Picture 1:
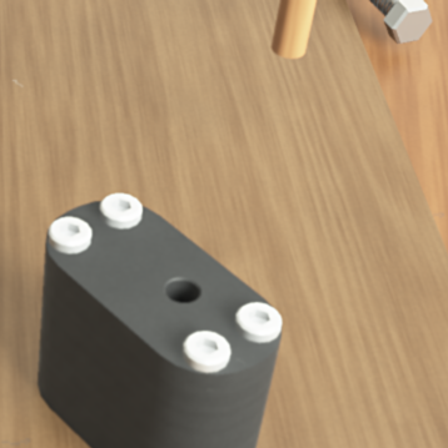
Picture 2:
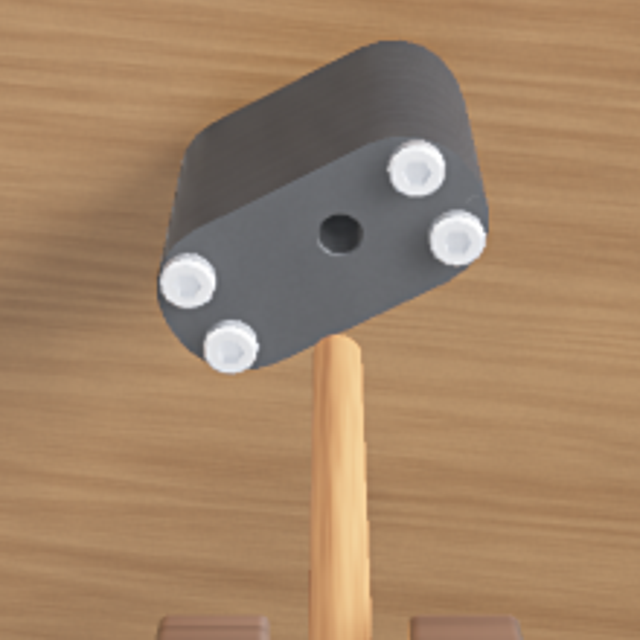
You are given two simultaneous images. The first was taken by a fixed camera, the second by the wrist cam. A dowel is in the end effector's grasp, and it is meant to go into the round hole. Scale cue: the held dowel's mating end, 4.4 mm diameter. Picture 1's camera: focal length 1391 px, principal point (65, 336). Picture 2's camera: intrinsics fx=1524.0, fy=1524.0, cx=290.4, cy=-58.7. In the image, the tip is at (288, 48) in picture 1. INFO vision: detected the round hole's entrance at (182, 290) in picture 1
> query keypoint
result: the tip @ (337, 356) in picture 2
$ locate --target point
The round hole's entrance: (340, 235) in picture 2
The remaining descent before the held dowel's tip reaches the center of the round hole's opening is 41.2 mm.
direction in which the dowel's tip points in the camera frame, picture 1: [-0.06, 0.71, 0.70]
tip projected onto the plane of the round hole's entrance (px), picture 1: (242, 282)
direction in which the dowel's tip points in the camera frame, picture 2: [0.02, -0.28, 0.96]
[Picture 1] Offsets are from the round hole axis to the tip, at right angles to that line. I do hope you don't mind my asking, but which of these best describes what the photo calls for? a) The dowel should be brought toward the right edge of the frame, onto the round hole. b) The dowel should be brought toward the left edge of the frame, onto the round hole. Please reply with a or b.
b
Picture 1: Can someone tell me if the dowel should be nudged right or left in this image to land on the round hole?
It should be nudged left.
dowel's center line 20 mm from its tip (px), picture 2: (338, 493)
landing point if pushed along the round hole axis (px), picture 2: (334, 162)
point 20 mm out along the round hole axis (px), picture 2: (341, 324)
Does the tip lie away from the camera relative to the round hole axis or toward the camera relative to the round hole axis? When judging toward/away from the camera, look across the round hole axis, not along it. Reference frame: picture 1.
away
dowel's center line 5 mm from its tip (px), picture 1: (294, 15)
